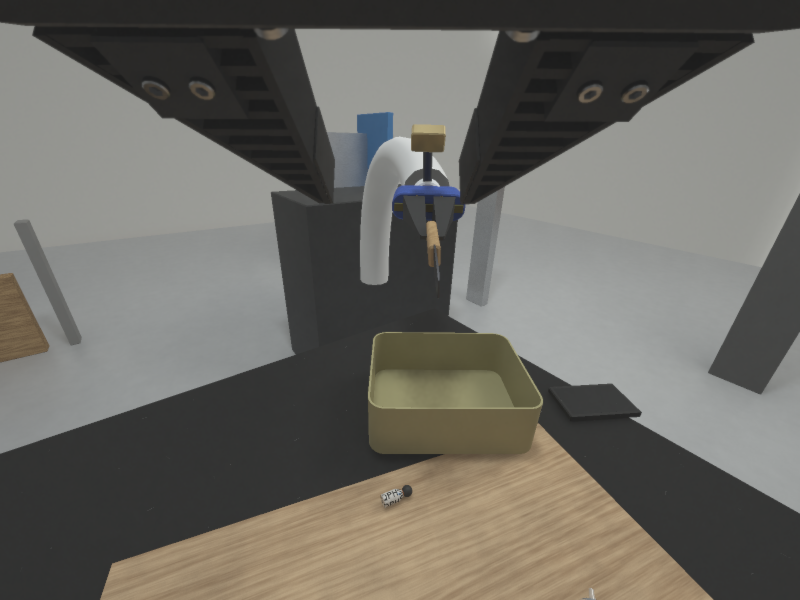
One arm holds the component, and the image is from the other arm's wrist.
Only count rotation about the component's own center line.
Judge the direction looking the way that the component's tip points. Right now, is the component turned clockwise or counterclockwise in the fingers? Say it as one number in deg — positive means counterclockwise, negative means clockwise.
-4.3
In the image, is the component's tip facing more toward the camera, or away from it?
toward
